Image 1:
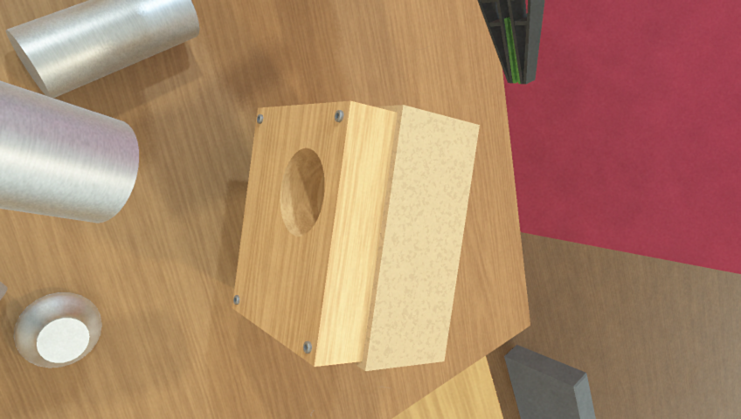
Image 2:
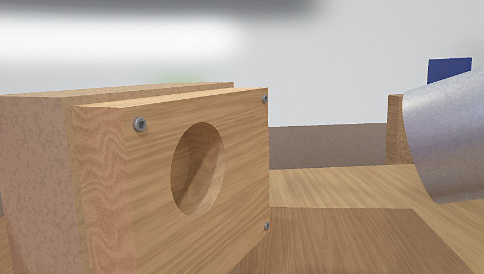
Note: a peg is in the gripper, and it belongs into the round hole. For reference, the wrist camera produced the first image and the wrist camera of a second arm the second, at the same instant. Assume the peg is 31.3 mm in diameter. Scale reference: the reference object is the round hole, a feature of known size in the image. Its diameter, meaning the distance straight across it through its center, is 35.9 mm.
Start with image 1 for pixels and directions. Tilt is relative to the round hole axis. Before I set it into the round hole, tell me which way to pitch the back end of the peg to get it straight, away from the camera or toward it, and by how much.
Away from the camera by 20.3°
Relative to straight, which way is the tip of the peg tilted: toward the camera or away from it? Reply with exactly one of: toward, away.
away
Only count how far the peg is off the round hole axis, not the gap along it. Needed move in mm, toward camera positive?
-15 mm
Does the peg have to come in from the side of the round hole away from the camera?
No
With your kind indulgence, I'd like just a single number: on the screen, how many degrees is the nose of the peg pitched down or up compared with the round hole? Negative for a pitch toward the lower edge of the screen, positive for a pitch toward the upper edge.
-6.6°
